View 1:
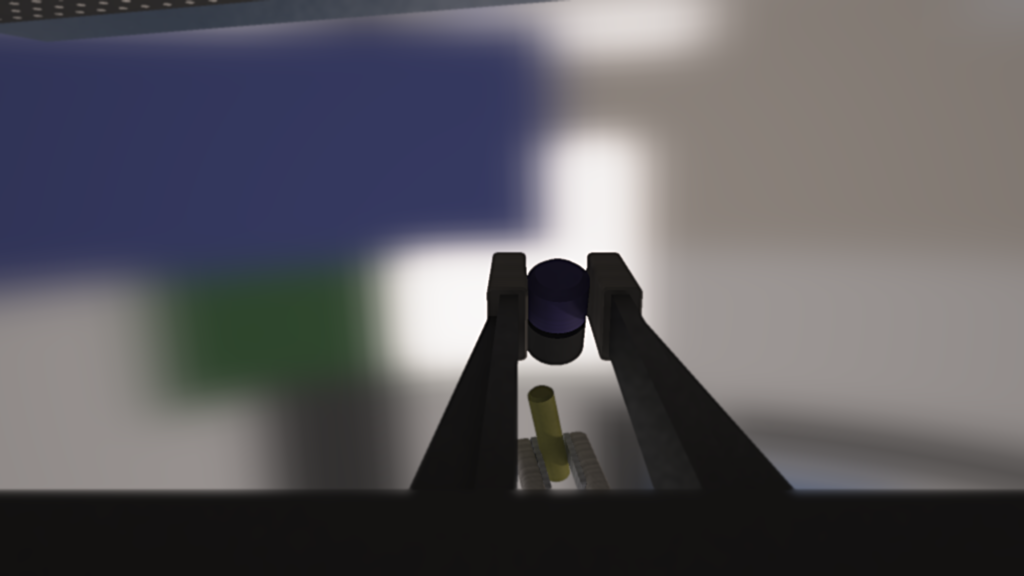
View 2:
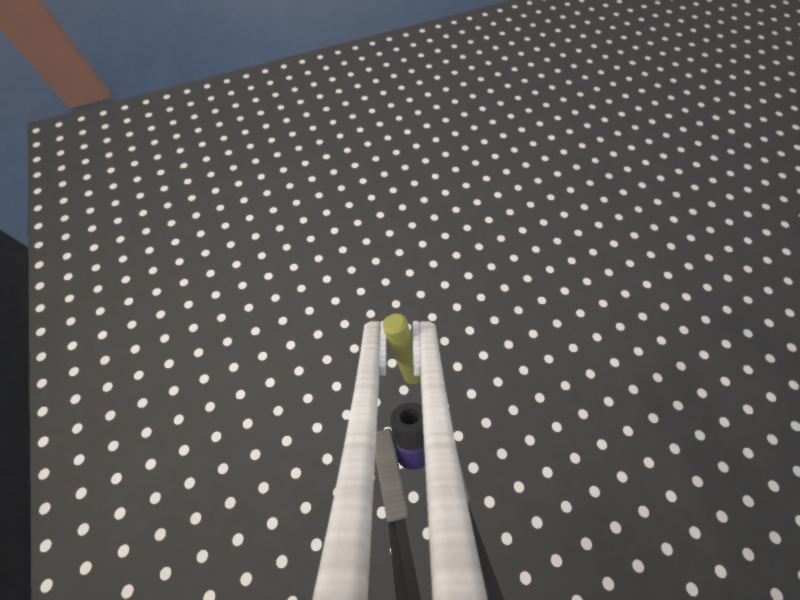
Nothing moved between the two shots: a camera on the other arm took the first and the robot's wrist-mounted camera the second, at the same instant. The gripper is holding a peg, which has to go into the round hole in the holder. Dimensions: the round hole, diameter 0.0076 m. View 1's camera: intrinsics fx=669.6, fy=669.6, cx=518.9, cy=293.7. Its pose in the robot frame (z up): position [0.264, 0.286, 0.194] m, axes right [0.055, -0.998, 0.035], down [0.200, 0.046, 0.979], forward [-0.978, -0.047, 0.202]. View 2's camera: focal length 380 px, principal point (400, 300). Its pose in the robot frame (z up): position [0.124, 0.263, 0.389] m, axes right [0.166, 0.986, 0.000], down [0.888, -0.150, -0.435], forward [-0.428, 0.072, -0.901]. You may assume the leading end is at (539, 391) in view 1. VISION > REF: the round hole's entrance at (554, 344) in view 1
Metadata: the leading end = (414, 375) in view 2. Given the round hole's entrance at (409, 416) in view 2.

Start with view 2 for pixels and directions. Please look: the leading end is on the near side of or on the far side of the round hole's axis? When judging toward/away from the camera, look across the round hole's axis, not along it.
far side
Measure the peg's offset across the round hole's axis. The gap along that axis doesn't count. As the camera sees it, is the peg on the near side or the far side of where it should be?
the far side
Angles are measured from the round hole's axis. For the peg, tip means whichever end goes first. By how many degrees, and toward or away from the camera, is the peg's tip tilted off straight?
16 degrees, away from the camera.
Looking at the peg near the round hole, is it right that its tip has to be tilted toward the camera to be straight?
Yes
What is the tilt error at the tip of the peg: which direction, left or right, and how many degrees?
Right, 8°
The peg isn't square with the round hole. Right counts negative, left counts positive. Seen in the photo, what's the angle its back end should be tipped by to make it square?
-8°
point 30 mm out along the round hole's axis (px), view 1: (550, 415)
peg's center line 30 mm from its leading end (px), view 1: (557, 471)
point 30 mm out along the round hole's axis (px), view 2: (402, 355)
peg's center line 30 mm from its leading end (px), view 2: (394, 324)
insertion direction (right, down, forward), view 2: [0.09, 0.84, 0.53]
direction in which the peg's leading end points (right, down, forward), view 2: [0.22, 0.65, 0.73]
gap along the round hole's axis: 19.5 mm
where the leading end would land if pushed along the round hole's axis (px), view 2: (417, 413)
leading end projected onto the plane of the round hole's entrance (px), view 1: (541, 343)
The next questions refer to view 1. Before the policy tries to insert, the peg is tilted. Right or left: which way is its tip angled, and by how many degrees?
Left, 12 degrees
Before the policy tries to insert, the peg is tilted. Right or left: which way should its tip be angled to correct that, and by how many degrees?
Right, 12 degrees
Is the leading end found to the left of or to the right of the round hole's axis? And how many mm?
left, 3.3 mm
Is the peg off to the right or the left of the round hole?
It's off to the left.
